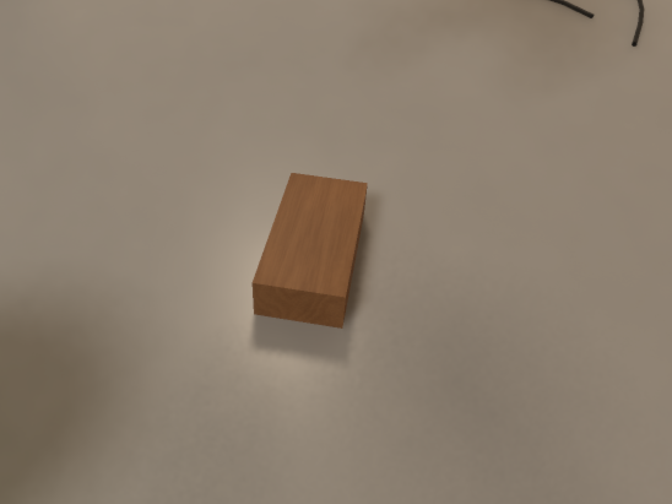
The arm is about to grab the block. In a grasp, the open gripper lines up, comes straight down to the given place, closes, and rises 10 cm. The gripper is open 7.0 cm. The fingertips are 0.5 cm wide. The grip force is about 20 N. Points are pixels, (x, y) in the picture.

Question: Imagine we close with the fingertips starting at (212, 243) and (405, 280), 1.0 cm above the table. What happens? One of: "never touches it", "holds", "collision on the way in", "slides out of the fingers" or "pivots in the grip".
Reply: holds
